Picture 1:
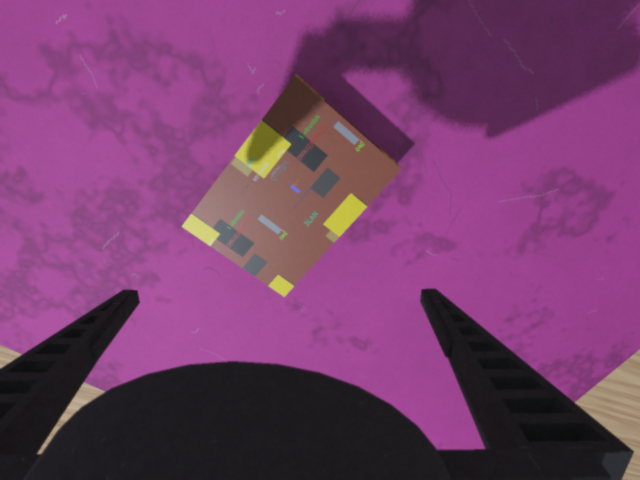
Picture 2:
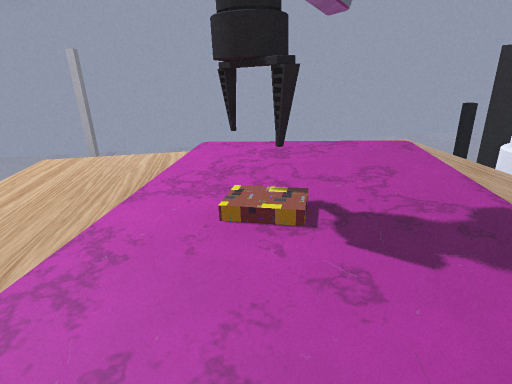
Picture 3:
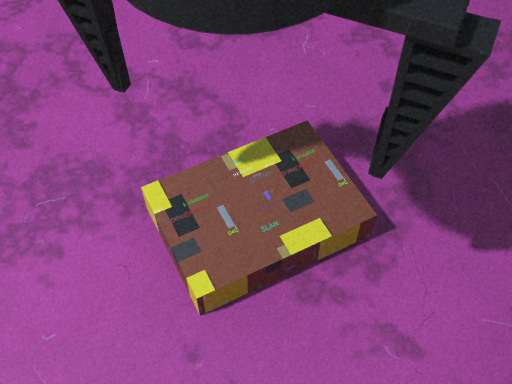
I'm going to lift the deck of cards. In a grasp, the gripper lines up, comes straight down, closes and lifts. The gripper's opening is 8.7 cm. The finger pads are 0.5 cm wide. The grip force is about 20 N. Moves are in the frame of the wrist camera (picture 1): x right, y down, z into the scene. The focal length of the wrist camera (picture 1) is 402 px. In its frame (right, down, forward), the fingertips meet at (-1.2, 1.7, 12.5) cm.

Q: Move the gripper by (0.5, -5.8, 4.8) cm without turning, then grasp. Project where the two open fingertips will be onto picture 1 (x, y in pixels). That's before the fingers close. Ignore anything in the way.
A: (201, 145) and (404, 145)

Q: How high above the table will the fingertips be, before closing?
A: 1.0 cm

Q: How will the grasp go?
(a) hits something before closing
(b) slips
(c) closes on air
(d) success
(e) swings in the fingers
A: b

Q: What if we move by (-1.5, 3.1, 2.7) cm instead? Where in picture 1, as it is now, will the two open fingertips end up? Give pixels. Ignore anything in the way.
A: (131, 367) and (362, 365)

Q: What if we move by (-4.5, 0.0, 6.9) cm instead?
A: (110, 275) and (292, 275)
